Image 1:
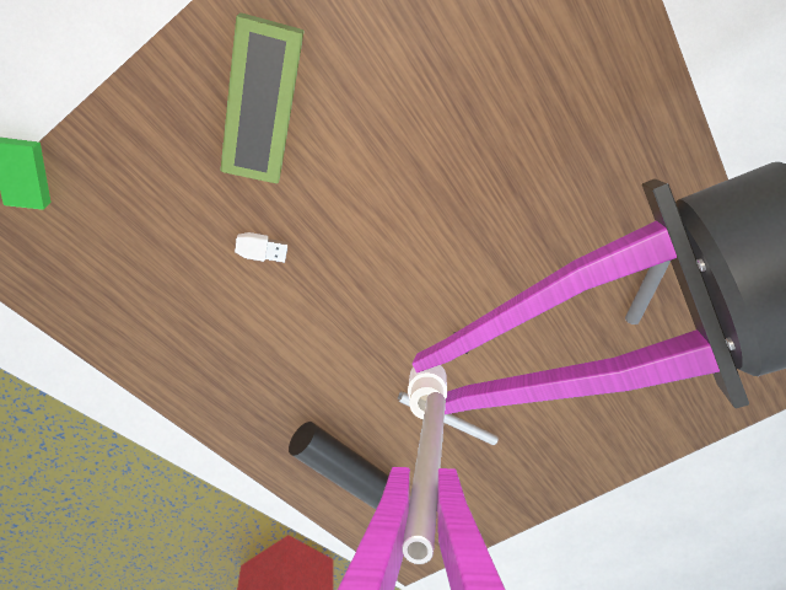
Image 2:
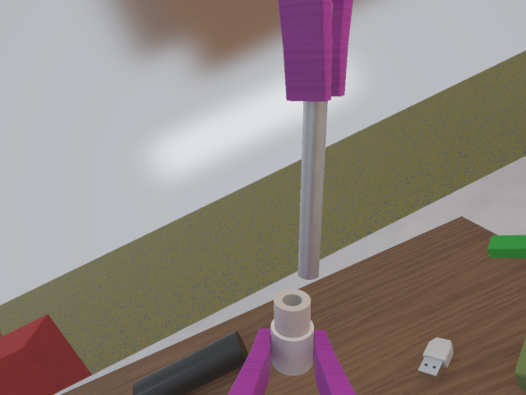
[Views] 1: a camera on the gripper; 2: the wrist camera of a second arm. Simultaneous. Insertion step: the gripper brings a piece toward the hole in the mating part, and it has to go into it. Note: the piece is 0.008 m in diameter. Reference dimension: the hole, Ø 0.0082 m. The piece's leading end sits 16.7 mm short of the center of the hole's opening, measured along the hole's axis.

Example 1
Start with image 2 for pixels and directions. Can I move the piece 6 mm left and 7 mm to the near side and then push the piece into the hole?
Not yet. That move goes the wrong way. Tilt the piece's rear end 2 deg to the near side, pivoting on its tip. Move the piece 6 mm left and 7 mm to the far side. Then push it straight in.
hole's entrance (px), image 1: x=426, y=403
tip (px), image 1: x=435, y=401
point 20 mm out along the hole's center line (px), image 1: x=426, y=423
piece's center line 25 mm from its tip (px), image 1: x=432, y=428
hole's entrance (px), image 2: x=292, y=299
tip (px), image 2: x=308, y=274
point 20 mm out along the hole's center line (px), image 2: x=292, y=257
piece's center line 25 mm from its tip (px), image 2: x=310, y=213
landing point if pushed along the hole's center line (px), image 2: x=307, y=310
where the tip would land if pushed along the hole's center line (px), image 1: x=436, y=385
